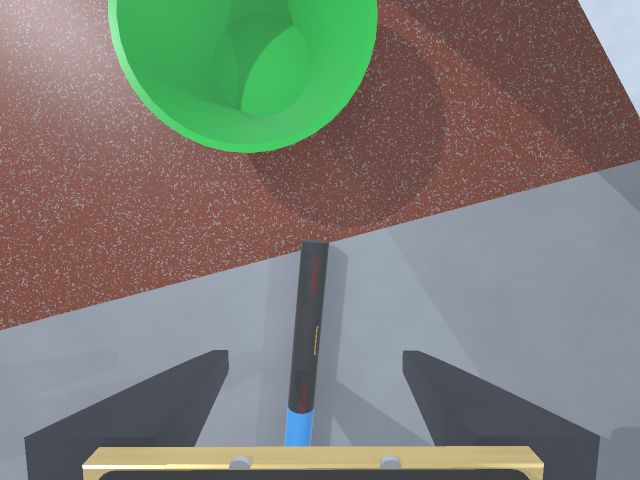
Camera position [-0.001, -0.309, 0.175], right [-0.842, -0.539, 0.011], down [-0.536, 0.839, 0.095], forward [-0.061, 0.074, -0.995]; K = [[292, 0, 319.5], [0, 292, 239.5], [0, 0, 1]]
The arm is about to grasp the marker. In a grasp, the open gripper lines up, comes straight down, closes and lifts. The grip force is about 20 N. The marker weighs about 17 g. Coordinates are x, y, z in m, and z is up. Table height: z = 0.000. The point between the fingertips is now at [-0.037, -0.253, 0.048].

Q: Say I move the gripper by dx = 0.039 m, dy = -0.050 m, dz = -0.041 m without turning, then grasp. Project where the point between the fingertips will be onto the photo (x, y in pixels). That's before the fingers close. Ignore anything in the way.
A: [305, 218]

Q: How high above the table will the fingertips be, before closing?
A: 0.007 m

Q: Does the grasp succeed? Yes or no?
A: No

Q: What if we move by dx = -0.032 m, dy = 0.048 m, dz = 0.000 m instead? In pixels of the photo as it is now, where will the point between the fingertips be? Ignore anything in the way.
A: [317, 477]

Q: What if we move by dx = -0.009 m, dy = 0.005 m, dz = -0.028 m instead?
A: [325, 351]

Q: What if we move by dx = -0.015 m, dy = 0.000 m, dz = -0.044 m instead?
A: [337, 336]

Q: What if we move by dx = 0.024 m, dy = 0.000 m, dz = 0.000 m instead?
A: [271, 333]

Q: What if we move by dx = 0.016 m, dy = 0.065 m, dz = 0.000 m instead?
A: [212, 455]

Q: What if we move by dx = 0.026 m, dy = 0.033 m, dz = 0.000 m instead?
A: [228, 389]

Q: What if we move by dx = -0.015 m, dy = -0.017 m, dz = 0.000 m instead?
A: [364, 346]
